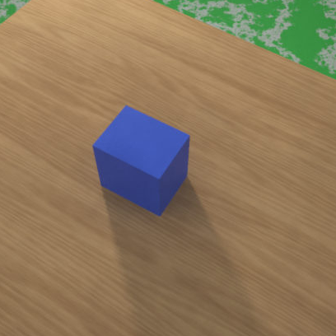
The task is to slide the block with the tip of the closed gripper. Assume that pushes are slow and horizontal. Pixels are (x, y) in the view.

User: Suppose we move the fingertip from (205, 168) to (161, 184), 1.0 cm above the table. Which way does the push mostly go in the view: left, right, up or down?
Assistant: left

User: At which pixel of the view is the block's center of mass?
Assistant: (143, 161)

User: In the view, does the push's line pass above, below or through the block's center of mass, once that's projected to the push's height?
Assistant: Below it

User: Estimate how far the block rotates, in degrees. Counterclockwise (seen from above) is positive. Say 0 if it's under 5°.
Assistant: -17
